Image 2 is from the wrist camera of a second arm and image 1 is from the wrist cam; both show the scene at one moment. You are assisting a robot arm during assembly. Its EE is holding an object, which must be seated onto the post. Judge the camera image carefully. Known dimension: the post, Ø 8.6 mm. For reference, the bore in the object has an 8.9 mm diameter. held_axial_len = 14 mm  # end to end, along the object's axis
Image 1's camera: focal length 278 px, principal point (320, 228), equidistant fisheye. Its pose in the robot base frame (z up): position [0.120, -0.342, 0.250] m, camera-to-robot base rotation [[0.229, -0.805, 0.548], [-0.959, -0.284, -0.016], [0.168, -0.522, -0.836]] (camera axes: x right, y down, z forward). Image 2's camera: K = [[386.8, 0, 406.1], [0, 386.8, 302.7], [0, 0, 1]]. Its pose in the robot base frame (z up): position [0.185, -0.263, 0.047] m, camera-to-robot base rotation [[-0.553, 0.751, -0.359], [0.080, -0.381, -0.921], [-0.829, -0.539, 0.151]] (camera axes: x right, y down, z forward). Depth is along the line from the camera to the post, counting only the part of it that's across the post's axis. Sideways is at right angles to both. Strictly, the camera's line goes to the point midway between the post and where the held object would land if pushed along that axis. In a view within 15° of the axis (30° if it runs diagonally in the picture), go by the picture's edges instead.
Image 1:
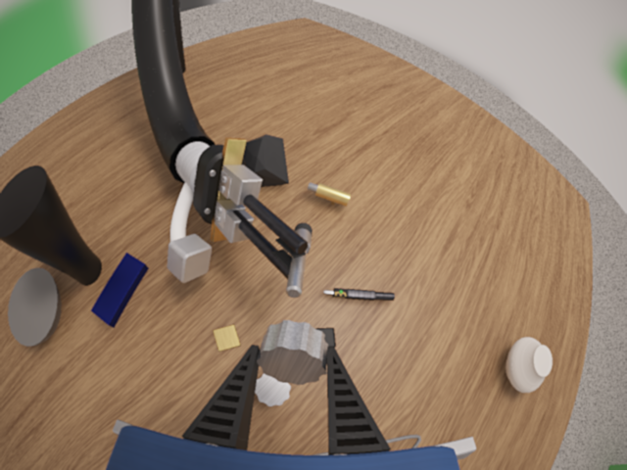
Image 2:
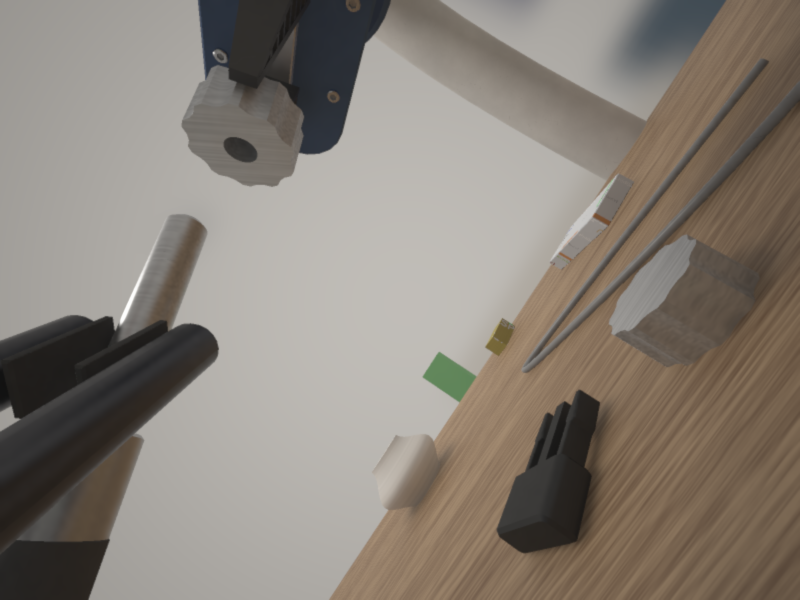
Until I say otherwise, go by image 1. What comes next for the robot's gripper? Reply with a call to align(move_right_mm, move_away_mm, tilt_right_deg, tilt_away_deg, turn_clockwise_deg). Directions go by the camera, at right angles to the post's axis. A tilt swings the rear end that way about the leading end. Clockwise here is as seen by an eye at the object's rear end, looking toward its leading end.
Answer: align(-4.0, -3.3, 3, 0, 0)
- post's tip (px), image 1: (293, 293)
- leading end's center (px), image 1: (295, 341)
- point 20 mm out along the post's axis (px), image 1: (289, 321)
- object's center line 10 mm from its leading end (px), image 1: (292, 359)
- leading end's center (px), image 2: (240, 150)
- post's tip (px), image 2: (188, 222)
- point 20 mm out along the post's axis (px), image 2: (214, 160)
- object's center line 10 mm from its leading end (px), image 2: (249, 124)
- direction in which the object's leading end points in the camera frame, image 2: [-0.07, 0.90, -0.43]
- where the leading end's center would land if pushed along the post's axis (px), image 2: (208, 236)
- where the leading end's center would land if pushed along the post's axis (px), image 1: (300, 299)
